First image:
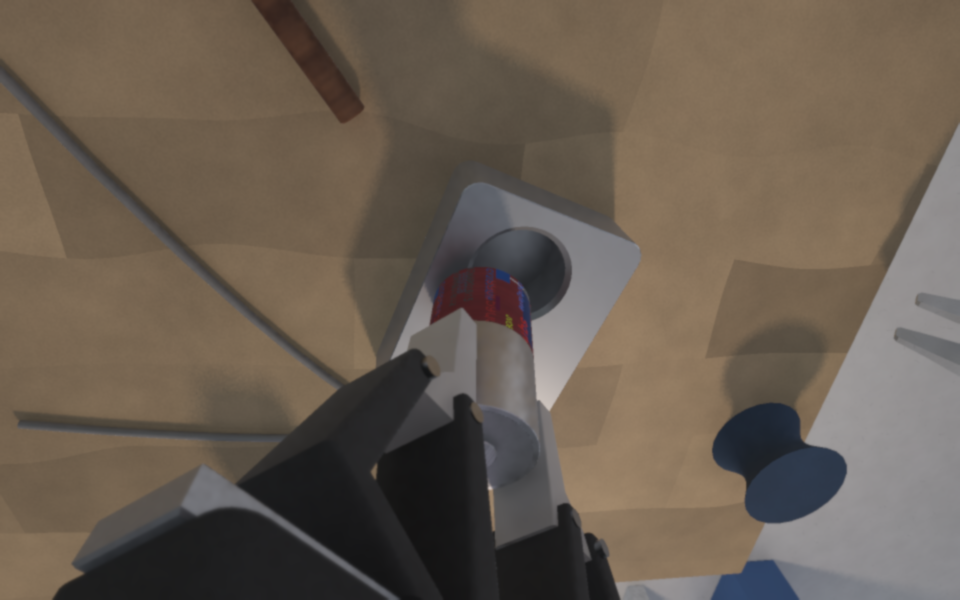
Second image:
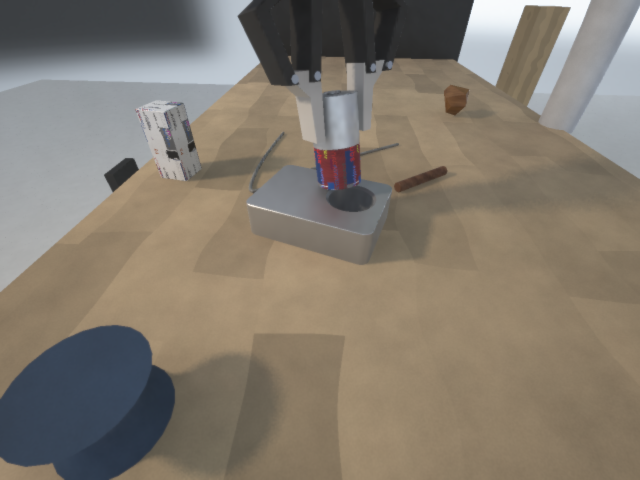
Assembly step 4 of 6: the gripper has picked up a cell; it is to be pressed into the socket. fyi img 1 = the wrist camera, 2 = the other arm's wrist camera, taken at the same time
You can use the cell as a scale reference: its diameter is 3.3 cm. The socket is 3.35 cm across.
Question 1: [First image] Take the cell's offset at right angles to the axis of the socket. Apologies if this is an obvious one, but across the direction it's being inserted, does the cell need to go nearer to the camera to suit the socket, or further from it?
nearer
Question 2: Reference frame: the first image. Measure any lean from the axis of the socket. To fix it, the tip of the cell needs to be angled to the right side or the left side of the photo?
It needs to be angled to the left side.
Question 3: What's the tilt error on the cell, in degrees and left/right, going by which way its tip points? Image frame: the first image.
11° right
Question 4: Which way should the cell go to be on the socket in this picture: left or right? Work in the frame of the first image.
right
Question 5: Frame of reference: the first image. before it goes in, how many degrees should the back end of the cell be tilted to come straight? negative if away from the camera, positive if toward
+4°
